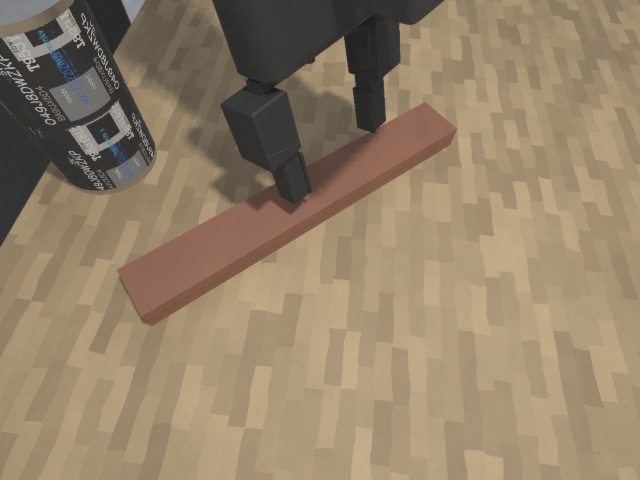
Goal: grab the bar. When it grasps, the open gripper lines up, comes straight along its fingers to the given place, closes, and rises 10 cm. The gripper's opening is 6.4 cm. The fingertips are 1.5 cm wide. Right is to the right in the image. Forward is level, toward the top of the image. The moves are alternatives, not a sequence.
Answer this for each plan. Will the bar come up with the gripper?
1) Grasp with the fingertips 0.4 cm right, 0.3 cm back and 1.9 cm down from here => No
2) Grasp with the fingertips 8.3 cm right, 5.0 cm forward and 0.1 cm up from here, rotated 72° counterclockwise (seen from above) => No
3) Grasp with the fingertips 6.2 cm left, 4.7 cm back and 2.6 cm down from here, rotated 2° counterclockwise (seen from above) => No
